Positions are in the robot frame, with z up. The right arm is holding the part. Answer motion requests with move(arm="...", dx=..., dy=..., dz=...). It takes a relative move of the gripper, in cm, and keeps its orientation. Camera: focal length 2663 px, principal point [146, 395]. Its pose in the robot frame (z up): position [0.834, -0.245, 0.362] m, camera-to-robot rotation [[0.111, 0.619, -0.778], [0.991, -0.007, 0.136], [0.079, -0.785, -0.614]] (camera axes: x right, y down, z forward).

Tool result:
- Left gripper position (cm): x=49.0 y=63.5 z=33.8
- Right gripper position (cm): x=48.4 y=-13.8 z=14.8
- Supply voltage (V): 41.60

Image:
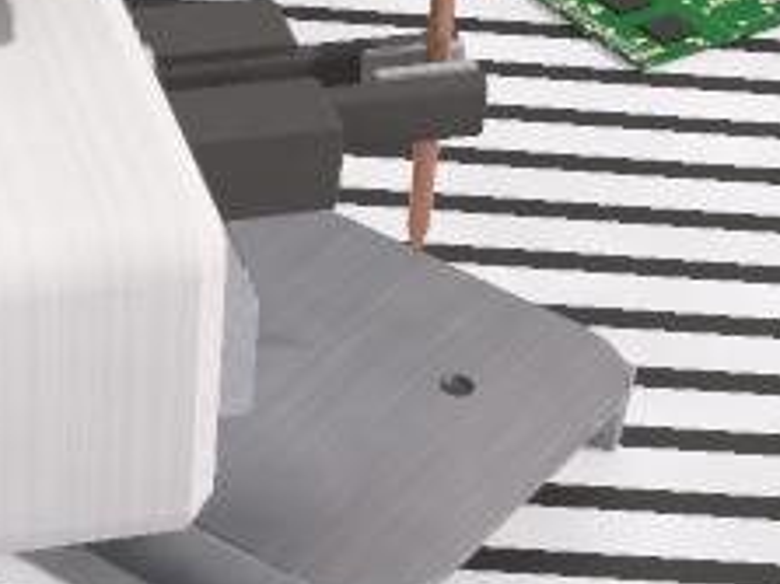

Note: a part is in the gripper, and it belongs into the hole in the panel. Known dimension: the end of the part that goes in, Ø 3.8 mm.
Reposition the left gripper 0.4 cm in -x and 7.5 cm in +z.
move(arm="left", dx=-0.4, dy=0.0, dz=7.5)
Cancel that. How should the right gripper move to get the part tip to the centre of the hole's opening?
move(arm="right", dx=0.8, dy=0.9, dz=-2.1)
